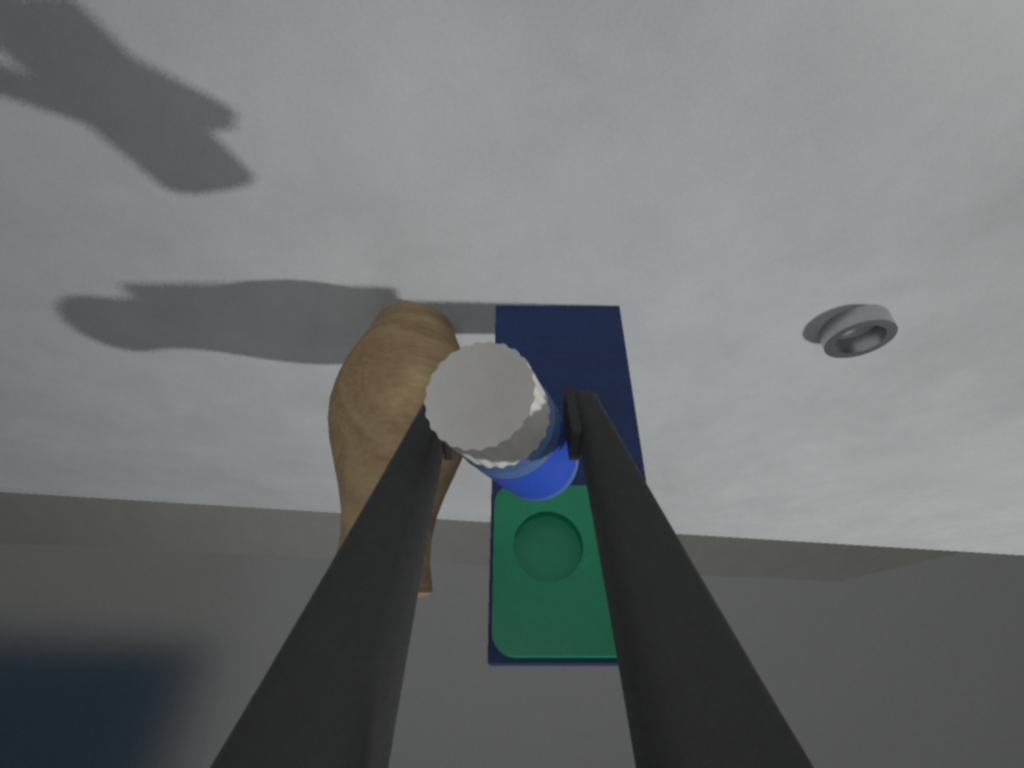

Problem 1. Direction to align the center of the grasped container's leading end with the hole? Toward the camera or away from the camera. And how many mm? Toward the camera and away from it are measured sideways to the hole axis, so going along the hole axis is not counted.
Toward, 9 mm
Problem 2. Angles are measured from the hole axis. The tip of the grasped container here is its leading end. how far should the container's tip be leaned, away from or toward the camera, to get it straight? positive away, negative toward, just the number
-12°
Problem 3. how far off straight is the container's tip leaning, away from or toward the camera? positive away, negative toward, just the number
+12°
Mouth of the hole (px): [548, 545]
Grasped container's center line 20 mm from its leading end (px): [518, 438]
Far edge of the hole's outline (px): [553, 512]
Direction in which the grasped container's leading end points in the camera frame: [0.26, 0.38, 0.89]
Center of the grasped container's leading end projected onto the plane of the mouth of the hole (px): [532, 513]
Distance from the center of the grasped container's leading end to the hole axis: 11 mm
